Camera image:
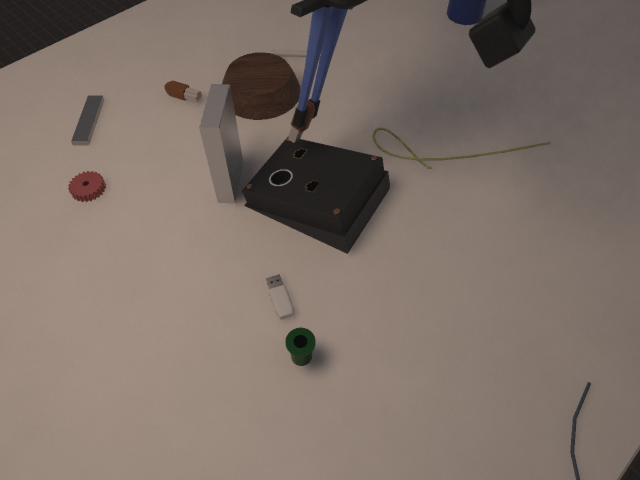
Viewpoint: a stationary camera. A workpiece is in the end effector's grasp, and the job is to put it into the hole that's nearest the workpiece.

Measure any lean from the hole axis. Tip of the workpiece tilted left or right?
Left

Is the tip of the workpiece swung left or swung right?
It's swung left.

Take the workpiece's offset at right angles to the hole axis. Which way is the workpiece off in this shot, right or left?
It's off to the left.
